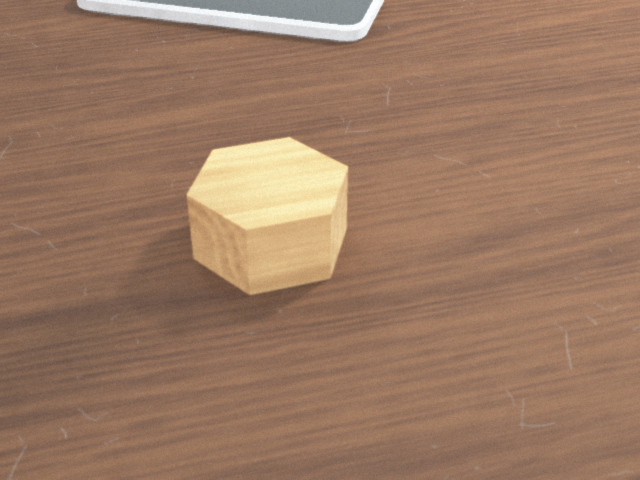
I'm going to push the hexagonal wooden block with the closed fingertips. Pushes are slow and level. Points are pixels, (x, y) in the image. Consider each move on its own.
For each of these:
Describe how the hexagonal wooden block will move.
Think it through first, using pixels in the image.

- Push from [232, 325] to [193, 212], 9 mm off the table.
Center of mass: [270, 212]
Looking along the push, its line passes 23 mm left of the center of mass.
Pushing on the left turns it clockwise.
Answer: It slides, and turns clockwise by about 25° (seen from above).

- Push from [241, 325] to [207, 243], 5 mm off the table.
Center of mass: [270, 212]
Looking along the push, its line passes 21 mm left of the center of mass.
Pushing on the left turns it clockwise.
Answer: It slides, and turns clockwise by about 35° (seen from above).

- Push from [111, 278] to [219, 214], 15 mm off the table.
Center of mass: [270, 212]
Looking along the push, its line passes 9 mm left of the center of mass.
Pushing on the left turns it clockwise.
Answer: It slides, and turns clockwise by about 15° (seen from above).

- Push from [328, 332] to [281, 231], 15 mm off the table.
Center of mass: [270, 212]
The line of the push goes through the center of mass.
That leaves almost no lever to turn it.
Answer: It slides along with almost no turn.

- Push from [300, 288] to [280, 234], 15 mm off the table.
Center of mass: [270, 212]
The line of the push goes through the center of mass.
That leaves almost no lever to turn it.
Answer: It slides along with almost no turn.
